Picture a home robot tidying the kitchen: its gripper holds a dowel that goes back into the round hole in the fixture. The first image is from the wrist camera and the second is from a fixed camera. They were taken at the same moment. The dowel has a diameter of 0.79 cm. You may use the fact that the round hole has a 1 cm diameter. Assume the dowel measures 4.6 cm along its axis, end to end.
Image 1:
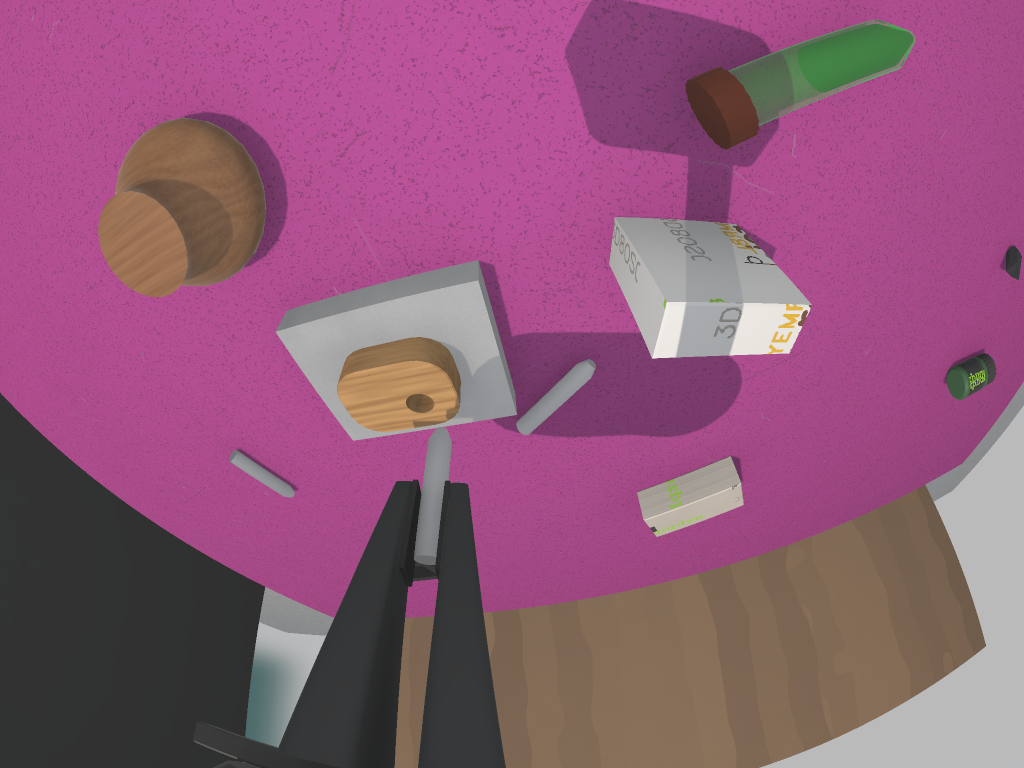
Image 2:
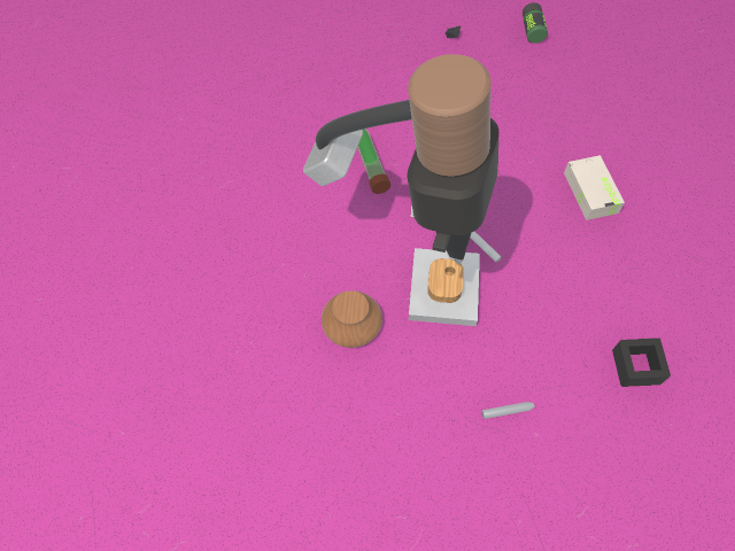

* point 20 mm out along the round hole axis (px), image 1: (415, 451)
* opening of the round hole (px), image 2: (450, 271)

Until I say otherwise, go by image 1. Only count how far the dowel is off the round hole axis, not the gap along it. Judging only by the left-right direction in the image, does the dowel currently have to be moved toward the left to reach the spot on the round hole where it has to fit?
Yes

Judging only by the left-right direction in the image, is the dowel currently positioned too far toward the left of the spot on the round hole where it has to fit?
No
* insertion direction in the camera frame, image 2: [0.03, 0.47, 0.88]
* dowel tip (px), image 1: (441, 431)
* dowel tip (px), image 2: (458, 261)

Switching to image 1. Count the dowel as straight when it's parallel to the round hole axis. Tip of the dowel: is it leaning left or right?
Right.

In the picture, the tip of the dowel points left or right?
right
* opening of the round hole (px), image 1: (420, 403)
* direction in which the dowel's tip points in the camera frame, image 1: [0.01, -0.72, 0.69]
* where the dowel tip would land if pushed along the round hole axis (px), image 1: (442, 412)
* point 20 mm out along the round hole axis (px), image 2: (452, 260)

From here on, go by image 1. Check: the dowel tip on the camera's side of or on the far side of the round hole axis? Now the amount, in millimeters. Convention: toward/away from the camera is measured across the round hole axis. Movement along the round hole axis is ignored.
4 mm to the far side

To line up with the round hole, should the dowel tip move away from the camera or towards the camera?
towards
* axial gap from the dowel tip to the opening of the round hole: 8 mm
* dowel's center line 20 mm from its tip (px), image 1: (435, 481)
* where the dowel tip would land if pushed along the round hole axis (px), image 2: (457, 266)

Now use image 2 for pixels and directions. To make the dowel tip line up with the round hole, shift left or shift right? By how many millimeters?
6 mm left

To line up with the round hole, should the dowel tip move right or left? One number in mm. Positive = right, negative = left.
-6
